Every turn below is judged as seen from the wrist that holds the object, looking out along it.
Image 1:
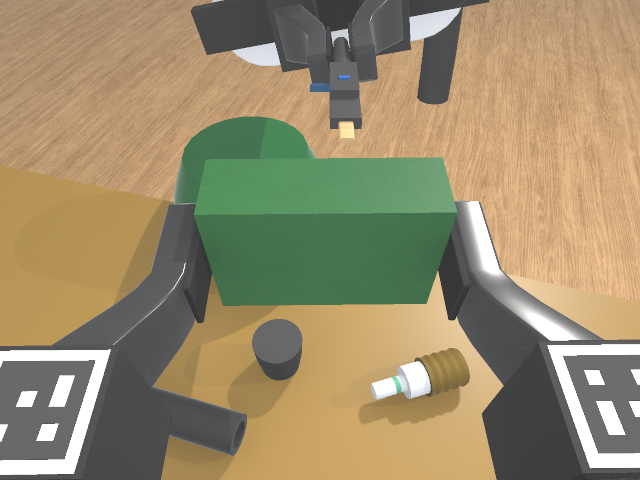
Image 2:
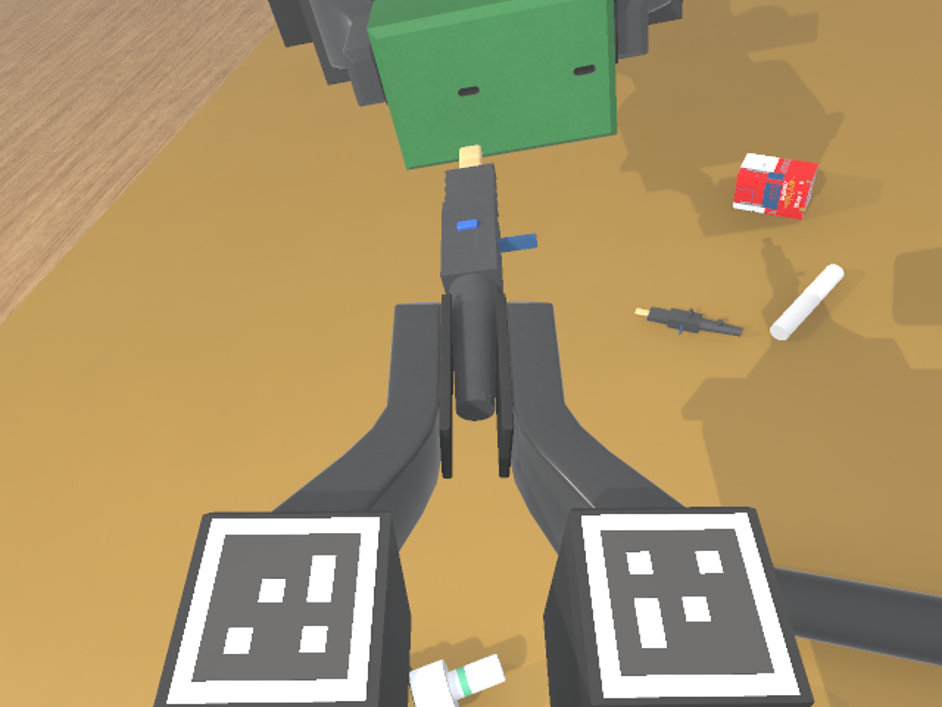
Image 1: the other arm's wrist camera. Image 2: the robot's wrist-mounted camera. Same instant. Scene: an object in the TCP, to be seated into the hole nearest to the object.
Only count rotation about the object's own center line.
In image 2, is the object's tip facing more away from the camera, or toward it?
away
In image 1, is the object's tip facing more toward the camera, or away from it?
toward
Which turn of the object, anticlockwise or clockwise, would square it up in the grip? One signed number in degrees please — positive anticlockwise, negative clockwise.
-10
